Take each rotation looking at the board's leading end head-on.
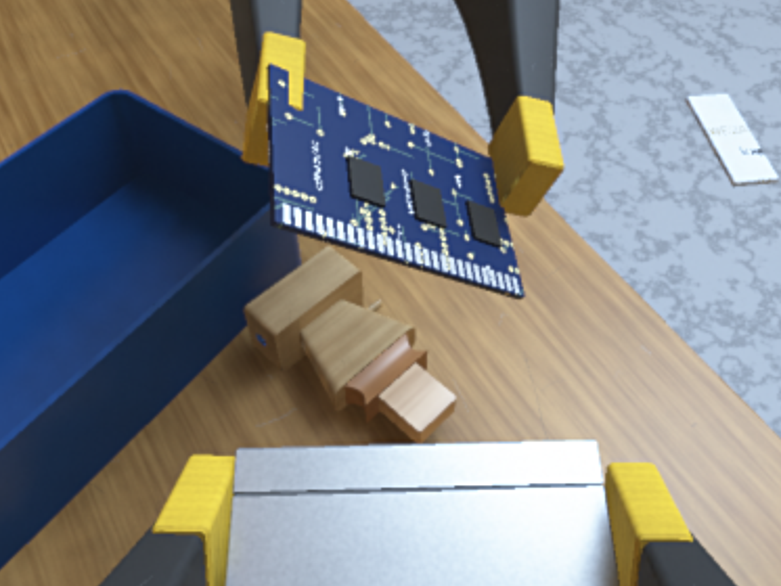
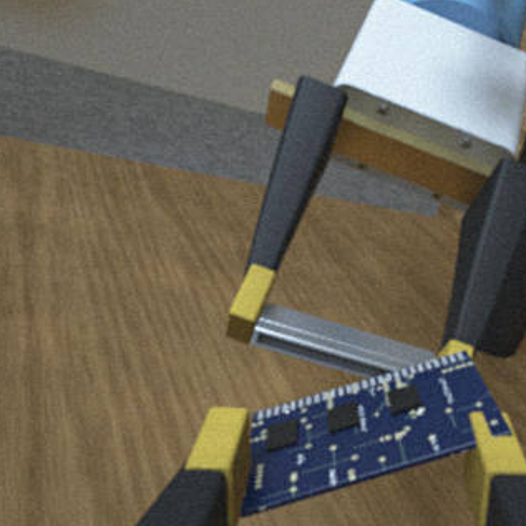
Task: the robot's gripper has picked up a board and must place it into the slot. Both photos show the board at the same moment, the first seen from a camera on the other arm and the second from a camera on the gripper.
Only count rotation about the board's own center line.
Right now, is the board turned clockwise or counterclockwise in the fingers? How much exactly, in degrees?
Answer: Clockwise, 17 deg
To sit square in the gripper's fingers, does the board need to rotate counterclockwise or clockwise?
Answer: Counterclockwise
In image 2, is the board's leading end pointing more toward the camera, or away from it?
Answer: Away
